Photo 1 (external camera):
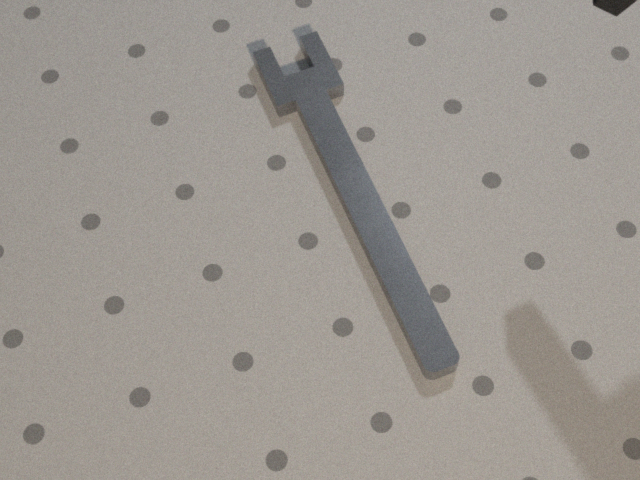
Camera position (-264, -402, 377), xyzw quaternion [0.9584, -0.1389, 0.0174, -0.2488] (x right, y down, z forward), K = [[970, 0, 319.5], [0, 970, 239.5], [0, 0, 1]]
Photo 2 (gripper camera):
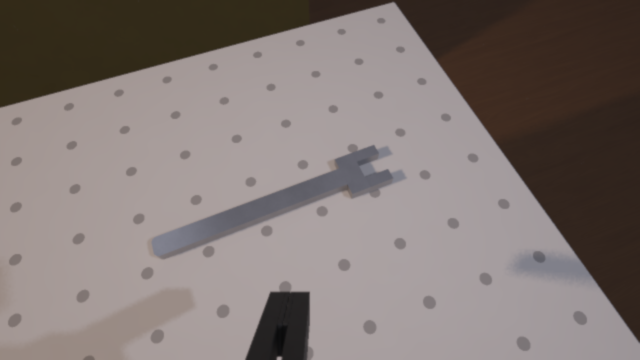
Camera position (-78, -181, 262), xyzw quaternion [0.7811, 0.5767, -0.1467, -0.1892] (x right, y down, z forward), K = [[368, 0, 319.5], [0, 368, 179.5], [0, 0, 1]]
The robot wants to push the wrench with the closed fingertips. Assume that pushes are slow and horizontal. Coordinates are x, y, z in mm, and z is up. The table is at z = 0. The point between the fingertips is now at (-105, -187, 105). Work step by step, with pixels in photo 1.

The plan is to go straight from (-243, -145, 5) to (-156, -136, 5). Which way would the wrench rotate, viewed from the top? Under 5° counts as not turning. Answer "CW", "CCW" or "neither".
Center of mass: (350, 179)
Path: (238, 151) to (412, 90)
Looking along the push, its line passes 34 mm left of the center of mass.
Pushing on the left turns it clockwise.
Answer: CW
